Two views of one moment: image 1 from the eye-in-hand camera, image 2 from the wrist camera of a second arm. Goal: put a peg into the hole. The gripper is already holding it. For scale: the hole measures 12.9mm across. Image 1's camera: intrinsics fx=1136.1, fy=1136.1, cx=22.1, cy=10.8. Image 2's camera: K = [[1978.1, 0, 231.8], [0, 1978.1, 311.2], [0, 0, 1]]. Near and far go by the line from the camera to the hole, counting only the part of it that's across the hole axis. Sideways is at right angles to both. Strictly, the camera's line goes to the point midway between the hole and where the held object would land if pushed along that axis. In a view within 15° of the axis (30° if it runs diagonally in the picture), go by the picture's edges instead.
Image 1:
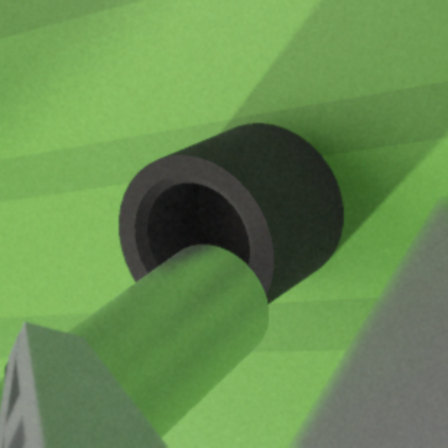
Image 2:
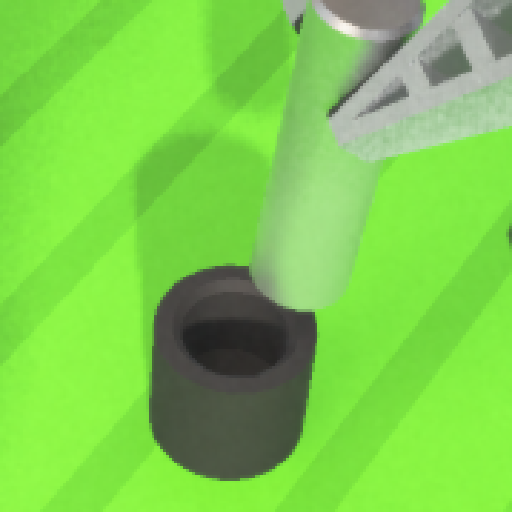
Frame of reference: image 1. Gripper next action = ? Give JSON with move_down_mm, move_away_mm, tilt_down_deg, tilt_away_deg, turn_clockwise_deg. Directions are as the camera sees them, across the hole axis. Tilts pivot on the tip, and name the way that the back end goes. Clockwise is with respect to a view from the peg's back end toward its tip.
{"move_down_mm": -6.2, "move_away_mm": 4.1, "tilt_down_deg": -4, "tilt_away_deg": 1, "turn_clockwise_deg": 0}
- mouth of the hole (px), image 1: (192, 242)
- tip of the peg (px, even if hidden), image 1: (217, 298)
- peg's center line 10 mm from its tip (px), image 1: (169, 338)
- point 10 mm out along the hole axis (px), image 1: (141, 270)
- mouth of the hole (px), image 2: (236, 327)
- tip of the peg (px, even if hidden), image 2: (298, 274)
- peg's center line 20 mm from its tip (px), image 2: (328, 156)
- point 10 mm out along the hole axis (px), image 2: (242, 272)
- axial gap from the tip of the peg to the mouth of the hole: 6.9 mm
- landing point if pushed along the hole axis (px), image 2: (293, 312)
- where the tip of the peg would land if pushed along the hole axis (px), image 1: (249, 278)
